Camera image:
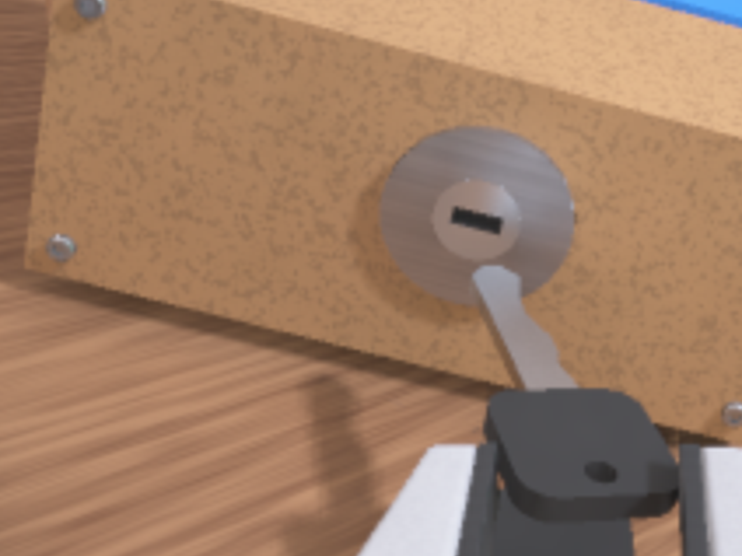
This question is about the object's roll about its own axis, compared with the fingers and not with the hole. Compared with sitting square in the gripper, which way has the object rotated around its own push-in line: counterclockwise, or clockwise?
It has rotated clockwise, by 13.7 degrees.

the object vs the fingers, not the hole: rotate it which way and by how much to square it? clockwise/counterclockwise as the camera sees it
counterclockwise, 13.7°

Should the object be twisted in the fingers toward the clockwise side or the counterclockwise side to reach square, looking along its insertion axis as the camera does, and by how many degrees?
the counterclockwise side, 13.7 degrees

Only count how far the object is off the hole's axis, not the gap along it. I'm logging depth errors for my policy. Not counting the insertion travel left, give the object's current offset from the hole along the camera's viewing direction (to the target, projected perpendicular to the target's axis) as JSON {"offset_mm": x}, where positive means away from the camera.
{"offset_mm": 3}

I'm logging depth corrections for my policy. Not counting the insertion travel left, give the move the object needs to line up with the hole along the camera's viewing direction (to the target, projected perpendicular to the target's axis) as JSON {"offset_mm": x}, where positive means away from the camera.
{"offset_mm": -3}

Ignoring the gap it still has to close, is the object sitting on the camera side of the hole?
No

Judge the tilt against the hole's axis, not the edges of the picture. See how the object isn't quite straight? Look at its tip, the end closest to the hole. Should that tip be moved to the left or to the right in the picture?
Right

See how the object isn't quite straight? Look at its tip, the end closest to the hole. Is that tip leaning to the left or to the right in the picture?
Left

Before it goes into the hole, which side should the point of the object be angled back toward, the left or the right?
It should be angled back toward the right.

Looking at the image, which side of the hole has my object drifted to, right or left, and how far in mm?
Right, 4 mm

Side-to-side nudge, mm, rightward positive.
-4 mm

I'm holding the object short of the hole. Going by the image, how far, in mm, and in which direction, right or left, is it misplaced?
4 mm, right
